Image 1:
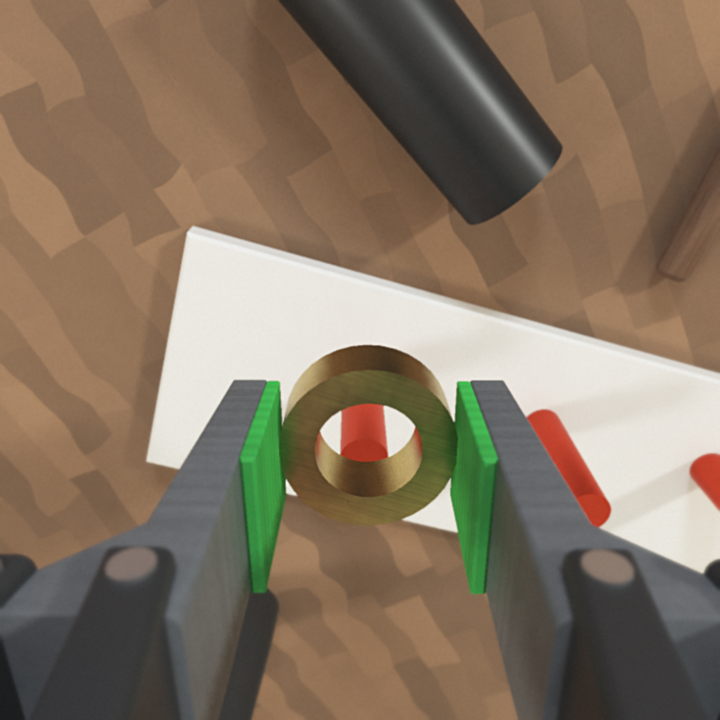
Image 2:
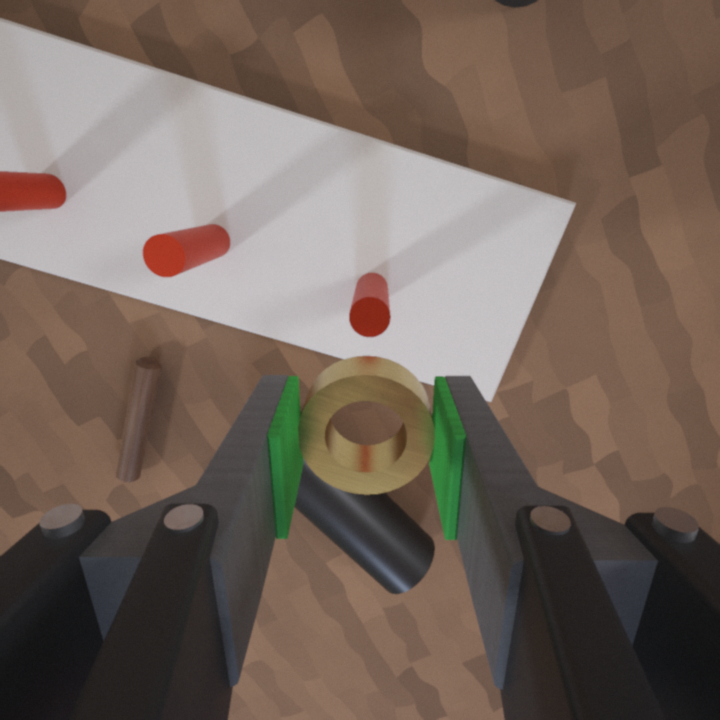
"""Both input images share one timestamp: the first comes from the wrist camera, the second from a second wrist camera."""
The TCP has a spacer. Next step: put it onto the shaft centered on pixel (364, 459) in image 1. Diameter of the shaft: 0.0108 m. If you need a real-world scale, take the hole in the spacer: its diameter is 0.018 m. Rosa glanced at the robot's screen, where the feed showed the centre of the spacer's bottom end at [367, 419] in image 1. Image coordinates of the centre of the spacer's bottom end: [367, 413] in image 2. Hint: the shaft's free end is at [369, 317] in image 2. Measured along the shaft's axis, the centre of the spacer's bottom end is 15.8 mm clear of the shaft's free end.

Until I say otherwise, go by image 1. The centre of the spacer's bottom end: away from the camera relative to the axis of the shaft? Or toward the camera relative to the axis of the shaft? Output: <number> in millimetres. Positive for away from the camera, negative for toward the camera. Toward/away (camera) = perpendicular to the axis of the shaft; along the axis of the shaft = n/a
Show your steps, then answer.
Image 1: leading end at [367, 419], shaft at [364, 459]
Image 2: leading end at [367, 413], shaft at [369, 317]
Let g be the gap along the axis, d the offset away from image 1's camera, and s the offset to the right in image 1
s ≈ 0.9 mm
In image 1 it looks -7.2 mm out along the axis: 0.56 g + 0.83 d = -7.2
In image 2 it looks 22.8 mm out along the axis: 0.25 g - 0.96 d + 0.1 s = 22.8
Solving: g = 16.0 mm, d = -19.5 mm
=> -19.5

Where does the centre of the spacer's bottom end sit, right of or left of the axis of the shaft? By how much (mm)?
0.9 mm right

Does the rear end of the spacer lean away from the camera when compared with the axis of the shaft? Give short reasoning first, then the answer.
Leading end at [367, 419]
10 mm back along its center line: [368, 447]
If it were straight, that would be at [368, 450]
The difference has a component of 2.1 px toward the camera
At about 5.0 px/mm, that's 2.1 / 5.0 = 0.4 mm
Its rear end leans asin(0.4 / 10) = 2° that way, so its leading end points away from the camera
=> No

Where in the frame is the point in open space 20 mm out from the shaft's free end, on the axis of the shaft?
[366, 519]

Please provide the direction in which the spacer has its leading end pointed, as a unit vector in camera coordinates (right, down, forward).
[-0.01, -0.39, 0.92]

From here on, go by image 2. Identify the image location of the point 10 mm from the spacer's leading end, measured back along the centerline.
[365, 434]

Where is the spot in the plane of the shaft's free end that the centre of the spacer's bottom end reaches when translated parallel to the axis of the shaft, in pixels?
[368, 387]

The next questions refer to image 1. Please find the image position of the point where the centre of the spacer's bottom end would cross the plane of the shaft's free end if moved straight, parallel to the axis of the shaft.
[365, 380]

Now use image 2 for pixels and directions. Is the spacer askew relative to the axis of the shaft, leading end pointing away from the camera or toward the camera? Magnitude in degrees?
2° toward

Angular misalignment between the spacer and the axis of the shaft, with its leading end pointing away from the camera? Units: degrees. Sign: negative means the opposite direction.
-2

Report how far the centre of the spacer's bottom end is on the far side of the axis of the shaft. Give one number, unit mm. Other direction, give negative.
19.5

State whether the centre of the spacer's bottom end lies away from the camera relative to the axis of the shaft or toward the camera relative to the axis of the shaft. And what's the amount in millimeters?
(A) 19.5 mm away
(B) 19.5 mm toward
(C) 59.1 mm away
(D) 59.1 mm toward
A
